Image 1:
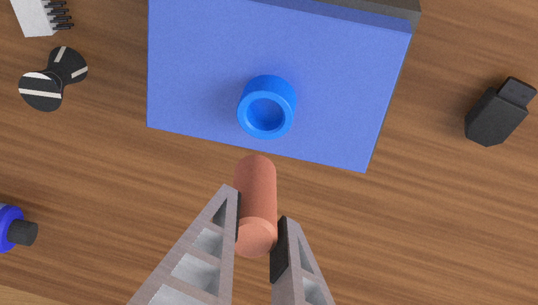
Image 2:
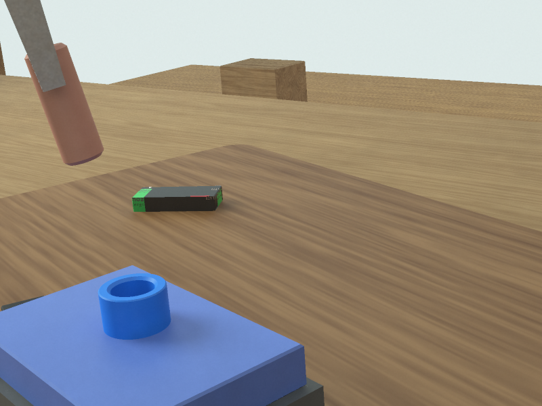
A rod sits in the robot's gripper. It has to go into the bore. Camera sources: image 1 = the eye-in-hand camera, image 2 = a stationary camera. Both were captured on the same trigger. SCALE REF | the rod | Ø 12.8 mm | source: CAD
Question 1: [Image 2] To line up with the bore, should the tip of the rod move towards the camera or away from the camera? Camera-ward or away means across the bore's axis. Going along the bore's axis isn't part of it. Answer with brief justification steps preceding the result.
Image 2: tip at (85, 159), bore at (132, 286)
Image 1: tip at (255, 170), bore at (264, 116)
Let g be the gap along the axis, d the offset away from image 2's camera, and s the offset to the right in image 2
s ≈ -8.9 mm
In image 2 it looks 40.3 mm out along the axis: 0.92 g + 0.39 d + 0.01 s = 40.3
In image 1 it looks 2.1 mm across the axis (right is positive): 0.93 d - 0.38 s = 2.1
Solving: g = 44.5 mm, d = -1.4 mm
Final answer: away
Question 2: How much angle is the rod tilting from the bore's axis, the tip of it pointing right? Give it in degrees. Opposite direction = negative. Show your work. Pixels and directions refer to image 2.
Tip at (85, 159)
20 mm back along its center line: (62, 96)
If it were straight, that would be at (75, 94)
The difference has a component of 13.7 px left
At about 3.46 px/mm, that's 13.7 / 3.46 = 4.0 mm
Its tail end leans asin(4.0 / 20) = 12° that way, so its tip points right
Final answer: 12
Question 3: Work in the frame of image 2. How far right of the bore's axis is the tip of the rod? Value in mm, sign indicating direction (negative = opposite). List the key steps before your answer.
Tip at (85, 159), bore at (132, 286)
Gap along the axis ≈ 44.4 mm
Pushed straight in, it lands at (104, 292)
Its miss has a component of 28.2 px left
Scale that way ≈ 3.16 px/mm
Offset = 28.2 / 3.16 = 8.9 mm
Final answer: -8.9
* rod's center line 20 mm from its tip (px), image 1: (253, 207)
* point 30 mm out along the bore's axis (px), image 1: (250, 162)
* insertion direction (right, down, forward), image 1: [0.15, -0.58, 0.80]
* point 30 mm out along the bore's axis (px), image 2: (120, 198)
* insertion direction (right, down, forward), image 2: [0.07, 0.95, 0.31]
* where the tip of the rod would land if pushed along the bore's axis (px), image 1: (275, 99)
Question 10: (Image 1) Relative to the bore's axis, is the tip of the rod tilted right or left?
left
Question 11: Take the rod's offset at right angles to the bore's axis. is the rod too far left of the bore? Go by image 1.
no
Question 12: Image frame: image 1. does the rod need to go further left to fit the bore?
yes
